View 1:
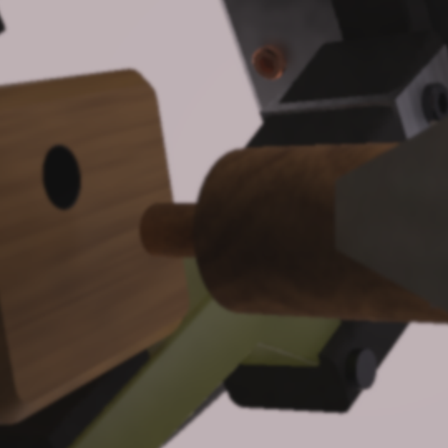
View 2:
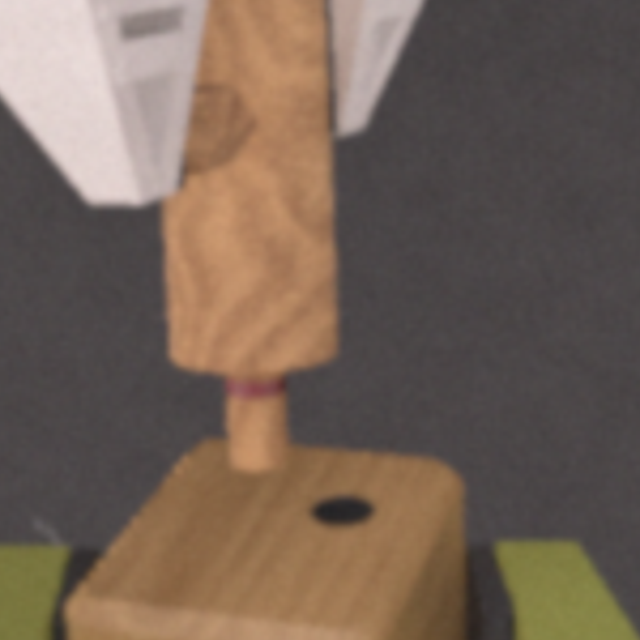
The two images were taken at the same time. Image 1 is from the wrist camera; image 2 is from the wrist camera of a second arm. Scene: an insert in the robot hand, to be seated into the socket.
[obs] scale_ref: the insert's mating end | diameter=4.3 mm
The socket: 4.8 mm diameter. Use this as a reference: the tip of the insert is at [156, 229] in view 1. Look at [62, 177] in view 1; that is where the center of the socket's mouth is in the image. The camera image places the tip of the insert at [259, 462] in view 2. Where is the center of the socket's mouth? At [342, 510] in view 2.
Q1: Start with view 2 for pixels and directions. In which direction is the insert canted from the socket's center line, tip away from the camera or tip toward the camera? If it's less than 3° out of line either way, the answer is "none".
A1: Toward
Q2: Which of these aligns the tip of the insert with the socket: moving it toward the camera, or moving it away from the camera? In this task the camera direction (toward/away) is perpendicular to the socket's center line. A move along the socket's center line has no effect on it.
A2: Away
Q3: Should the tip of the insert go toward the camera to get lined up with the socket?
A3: No
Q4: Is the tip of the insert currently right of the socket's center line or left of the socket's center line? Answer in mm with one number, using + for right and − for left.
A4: -6.0
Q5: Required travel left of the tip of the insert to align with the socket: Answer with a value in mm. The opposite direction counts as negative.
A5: -6.0
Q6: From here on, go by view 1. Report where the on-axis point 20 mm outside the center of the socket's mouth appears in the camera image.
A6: [303, 155]
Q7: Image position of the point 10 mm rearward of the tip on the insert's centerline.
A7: [262, 230]
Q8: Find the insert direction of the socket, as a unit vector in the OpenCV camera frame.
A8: [-0.93, 0.07, 0.36]
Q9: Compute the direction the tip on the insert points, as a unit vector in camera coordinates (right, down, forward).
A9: [-0.86, 0.00, 0.51]
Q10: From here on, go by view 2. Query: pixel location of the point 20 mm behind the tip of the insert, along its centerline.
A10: [247, 196]
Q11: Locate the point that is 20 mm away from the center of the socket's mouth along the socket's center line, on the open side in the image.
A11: [328, 265]
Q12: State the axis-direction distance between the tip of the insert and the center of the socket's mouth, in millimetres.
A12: 5.3 mm
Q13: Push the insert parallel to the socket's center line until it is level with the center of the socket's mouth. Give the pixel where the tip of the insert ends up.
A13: [264, 525]
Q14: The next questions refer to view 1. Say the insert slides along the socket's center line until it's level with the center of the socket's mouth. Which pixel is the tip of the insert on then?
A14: [98, 233]
